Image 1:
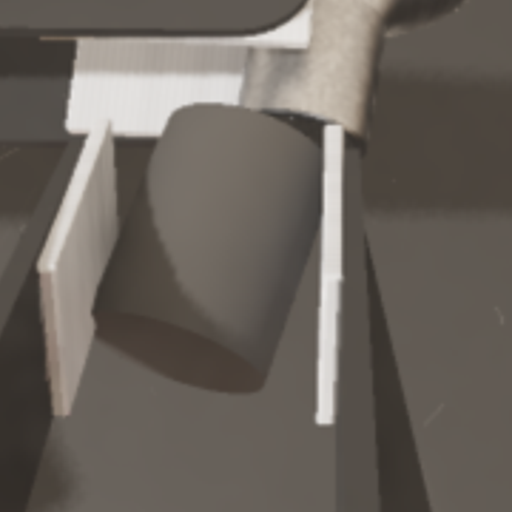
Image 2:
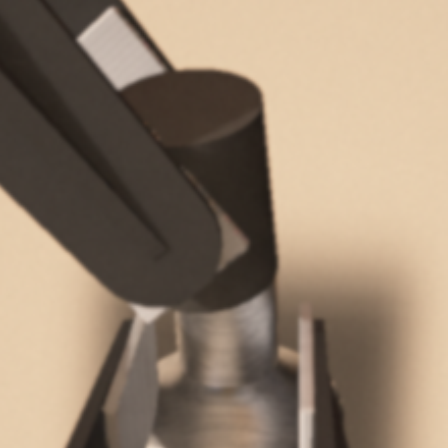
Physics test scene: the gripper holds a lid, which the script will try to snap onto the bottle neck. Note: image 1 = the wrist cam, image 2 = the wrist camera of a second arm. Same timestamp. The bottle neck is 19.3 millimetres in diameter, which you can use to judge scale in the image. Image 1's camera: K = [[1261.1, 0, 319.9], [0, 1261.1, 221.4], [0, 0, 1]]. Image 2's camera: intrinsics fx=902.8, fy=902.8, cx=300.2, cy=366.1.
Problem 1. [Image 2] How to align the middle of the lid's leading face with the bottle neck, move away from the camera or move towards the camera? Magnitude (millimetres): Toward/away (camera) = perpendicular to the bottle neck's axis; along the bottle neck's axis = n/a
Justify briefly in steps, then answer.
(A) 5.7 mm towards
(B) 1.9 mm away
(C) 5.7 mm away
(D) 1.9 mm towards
Image 2: leading end at [208, 269], bottle neck at [224, 268]
Image 1: leading end at [251, 151], bottle neck at [298, 142]
Let g be the gap along the axis, d the offset away from image 2's camera, and s the offset to the right in image 2
s ≈ -2.7 mm
In image 2 it looks 0.0 mm out along the axis: 0.87 g + 0.49 d = 0.0
In image 1 it looks -6.2 mm across the axis (right is positive): 0.98 d + 0.22 s = -6.2
Solving: g = 3.2 mm, d = -5.7 mm
=> C
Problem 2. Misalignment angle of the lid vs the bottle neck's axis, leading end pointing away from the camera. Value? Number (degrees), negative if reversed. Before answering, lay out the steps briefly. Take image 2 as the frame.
If it were straight, the lid would be seen about 61° from end-on
It's seen about 53° from end-on
Its tail end leans 61 - 53 = 8° towards the camera, so its leading end points away from the camera
=> +8
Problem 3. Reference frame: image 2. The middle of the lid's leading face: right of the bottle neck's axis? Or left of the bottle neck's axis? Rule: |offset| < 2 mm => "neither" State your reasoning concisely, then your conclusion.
Leading end at [208, 269], bottle neck at [224, 268]
Gap along the axis ≈ 3.3 mm
Pushed straight on, it lands at [209, 285]
Its miss has a component of 15.4 px left
Scale that way ≈ 5.62 px/mm
Offset = 15.4 / 5.62 = 2.7 mm
=> left
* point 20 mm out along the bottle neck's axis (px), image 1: [273, 275]
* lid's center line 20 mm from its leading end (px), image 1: [202, 279]
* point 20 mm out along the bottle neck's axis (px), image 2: [218, 164]
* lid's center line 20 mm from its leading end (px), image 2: [192, 168]
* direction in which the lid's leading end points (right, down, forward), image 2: [0.06, 0.72, 0.69]
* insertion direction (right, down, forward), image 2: [0.00, 0.81, 0.58]
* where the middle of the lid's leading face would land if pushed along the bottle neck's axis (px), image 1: [255, 130]
